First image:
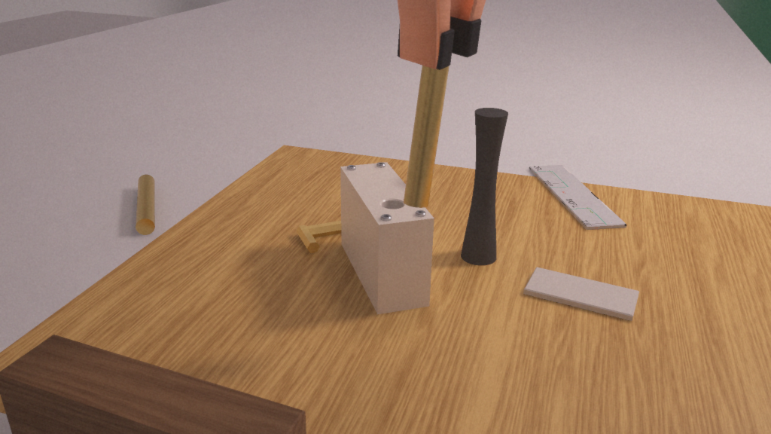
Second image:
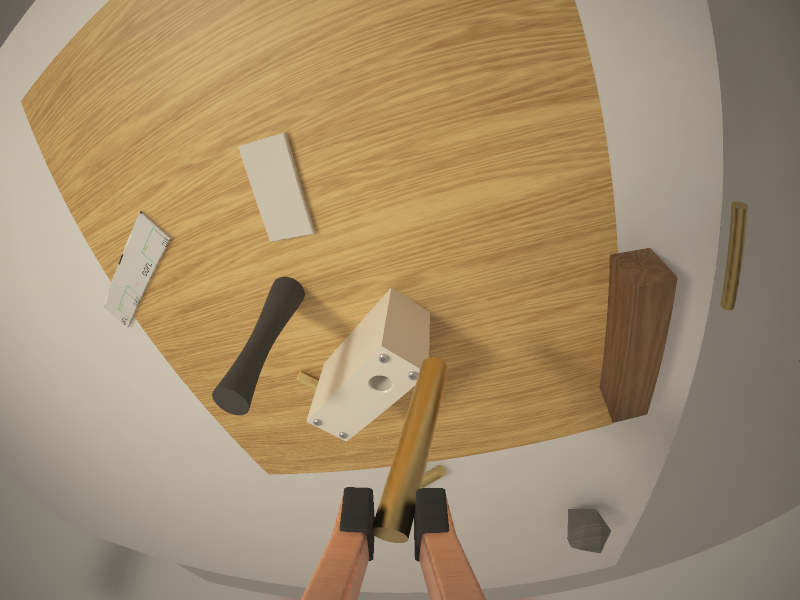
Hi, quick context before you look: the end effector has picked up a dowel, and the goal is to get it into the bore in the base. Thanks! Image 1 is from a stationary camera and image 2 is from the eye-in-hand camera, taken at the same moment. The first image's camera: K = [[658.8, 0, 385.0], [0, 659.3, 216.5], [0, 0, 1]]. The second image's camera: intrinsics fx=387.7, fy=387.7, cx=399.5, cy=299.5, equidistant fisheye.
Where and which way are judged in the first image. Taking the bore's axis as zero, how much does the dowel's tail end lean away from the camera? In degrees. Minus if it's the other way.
7
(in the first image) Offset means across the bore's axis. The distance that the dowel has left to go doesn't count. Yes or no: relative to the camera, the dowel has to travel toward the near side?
No
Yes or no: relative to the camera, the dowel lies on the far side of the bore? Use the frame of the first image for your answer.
No
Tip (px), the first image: [415, 203]
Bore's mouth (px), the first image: [392, 203]
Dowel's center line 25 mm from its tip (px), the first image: [423, 151]
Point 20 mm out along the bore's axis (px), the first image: [393, 168]
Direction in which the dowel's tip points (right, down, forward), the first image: [-0.12, 0.94, 0.32]
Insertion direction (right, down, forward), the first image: [-0.02, 0.90, 0.43]
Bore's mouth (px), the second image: [380, 384]
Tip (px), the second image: [434, 367]
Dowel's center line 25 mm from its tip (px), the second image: [423, 410]
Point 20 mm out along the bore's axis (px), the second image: [376, 413]
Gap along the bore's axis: 18.8 mm
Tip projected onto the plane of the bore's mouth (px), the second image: [434, 340]
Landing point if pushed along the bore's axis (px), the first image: [414, 239]
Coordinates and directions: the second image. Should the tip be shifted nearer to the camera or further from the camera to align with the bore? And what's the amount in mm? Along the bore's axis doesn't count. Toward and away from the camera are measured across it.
33.6 mm further
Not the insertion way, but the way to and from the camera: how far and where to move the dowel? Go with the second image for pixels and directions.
33.6 mm farther from the camera
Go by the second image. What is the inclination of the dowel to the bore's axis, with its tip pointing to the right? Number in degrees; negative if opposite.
9
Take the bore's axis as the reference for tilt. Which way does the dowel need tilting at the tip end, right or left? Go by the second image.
Left
